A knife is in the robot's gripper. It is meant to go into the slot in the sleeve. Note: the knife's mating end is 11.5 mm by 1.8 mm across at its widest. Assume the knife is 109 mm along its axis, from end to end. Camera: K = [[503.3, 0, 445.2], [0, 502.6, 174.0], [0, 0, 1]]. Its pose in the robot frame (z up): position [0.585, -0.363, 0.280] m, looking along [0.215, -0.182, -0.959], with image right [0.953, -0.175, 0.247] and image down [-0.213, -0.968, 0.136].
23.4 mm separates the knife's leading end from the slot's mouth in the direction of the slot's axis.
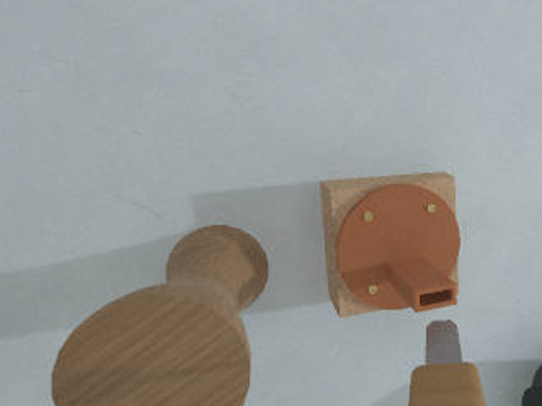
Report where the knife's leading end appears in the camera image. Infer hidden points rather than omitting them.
(441, 321)

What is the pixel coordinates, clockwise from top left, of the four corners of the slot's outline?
(419, 295), (451, 289), (452, 300), (420, 307)

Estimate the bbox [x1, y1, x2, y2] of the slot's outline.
[419, 289, 452, 307]

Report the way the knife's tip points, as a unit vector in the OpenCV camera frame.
[-0.03, -0.05, 1.00]

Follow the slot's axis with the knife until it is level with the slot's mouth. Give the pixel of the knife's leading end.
(420, 300)

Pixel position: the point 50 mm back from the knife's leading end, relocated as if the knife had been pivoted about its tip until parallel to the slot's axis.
(505, 387)

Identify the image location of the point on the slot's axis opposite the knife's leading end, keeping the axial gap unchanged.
(458, 318)

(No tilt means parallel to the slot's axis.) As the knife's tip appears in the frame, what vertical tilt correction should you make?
Tip tilted up

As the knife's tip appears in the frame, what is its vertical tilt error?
Tip tilted down

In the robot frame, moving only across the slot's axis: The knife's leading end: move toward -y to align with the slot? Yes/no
Yes

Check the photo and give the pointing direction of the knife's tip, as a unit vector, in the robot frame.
[0.20, -0.13, -0.97]

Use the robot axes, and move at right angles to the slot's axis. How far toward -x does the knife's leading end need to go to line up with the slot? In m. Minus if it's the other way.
-0.007

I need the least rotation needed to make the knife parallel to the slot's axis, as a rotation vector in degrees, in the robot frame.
[9, 20, -1]

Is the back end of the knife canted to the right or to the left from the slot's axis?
Left

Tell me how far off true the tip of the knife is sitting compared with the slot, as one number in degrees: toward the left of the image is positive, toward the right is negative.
-21°

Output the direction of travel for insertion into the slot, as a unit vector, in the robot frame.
[-0.15, 0.02, -0.99]
